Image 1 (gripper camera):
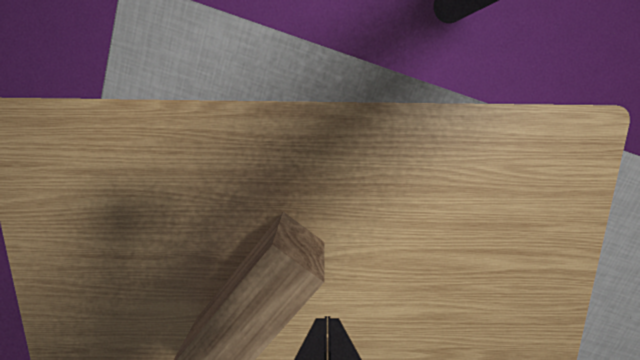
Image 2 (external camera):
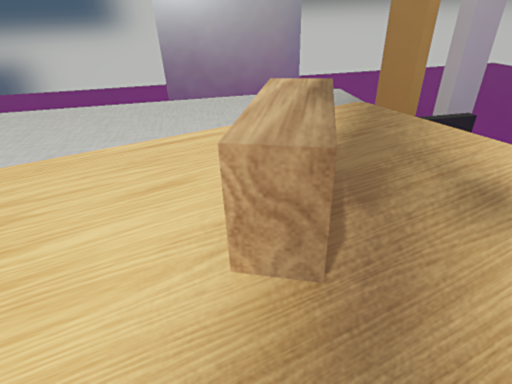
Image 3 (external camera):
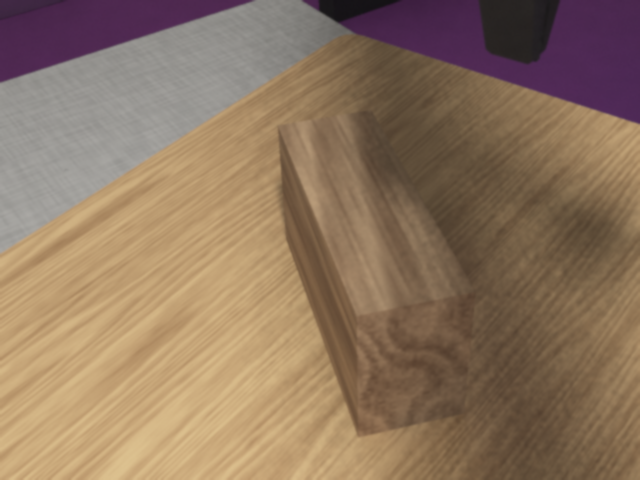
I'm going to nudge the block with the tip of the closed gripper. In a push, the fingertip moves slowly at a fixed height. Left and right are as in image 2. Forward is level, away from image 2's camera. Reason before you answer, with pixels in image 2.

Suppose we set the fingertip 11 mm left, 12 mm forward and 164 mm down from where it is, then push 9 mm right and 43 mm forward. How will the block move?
Center of mass: (290, 157)
Path: (251, 264) to (269, 201)
Looking along the push, its line passes 4 mm left of the center of mass.
That leaves almost no lever to turn it.
Answer: It slides along with almost no turn.
